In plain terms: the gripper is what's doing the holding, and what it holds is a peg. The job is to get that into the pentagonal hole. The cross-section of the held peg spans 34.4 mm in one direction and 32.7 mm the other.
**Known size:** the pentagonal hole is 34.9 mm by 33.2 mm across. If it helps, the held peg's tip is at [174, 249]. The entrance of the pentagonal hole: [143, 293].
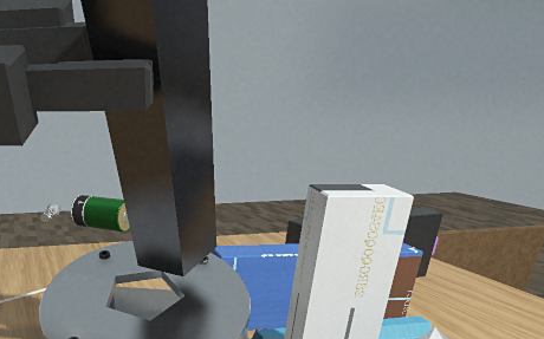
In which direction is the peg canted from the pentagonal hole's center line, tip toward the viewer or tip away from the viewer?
away
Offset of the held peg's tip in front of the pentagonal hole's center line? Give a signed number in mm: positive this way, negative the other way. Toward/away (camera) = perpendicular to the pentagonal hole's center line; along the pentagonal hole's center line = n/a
-12
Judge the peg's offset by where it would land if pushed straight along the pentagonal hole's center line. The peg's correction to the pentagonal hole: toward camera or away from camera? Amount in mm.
Toward camera, 12 mm.
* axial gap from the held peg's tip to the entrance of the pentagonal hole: 14 mm
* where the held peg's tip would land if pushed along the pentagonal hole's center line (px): [174, 274]
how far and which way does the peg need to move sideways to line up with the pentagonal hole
14 mm left
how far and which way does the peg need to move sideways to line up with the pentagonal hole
14 mm left
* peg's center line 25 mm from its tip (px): [168, 203]
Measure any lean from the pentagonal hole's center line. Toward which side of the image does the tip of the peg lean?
Right
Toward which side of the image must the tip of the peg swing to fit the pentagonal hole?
Left
